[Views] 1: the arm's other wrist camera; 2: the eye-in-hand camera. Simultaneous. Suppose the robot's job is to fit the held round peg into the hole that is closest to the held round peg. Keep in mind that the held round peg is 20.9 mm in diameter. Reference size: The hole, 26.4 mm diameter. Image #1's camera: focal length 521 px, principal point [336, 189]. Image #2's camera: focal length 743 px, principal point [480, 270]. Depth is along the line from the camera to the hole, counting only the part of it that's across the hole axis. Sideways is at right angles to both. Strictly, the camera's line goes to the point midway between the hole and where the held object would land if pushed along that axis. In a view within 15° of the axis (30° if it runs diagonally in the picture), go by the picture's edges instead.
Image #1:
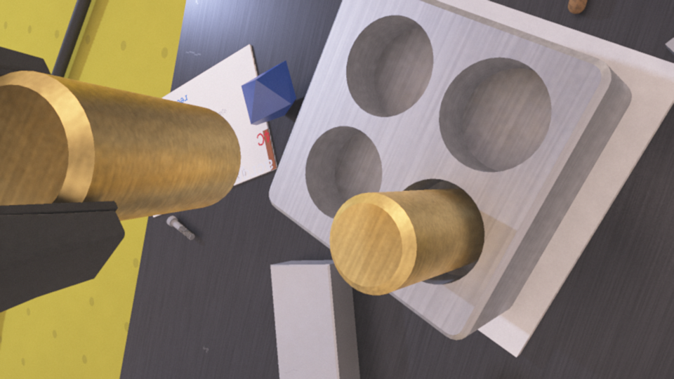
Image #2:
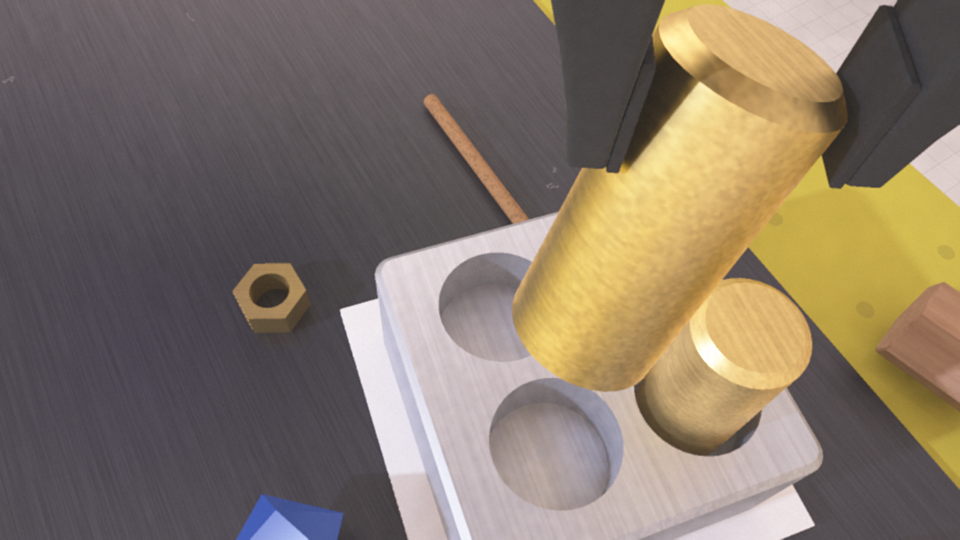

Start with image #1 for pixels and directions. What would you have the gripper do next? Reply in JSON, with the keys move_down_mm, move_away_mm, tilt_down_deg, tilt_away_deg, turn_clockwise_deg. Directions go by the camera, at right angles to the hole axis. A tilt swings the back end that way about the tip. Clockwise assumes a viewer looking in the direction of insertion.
{"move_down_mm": 3.0, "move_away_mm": -2.8, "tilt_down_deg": -1, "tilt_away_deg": 21, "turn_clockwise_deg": 0}
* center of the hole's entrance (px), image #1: [341, 173]
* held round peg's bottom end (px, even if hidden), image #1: [199, 157]
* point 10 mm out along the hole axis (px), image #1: [319, 173]
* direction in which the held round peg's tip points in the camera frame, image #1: [0.25, -0.05, 0.97]
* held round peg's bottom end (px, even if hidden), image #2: [576, 337]
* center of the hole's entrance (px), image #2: [556, 441]
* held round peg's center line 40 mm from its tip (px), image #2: [732, 99]
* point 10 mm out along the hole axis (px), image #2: [564, 424]
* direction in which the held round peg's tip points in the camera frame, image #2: [-0.32, 0.68, 0.66]
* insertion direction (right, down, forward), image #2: [-0.06, 0.50, 0.86]
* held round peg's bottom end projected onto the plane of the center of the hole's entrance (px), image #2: [535, 440]
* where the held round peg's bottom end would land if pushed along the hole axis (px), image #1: [333, 162]
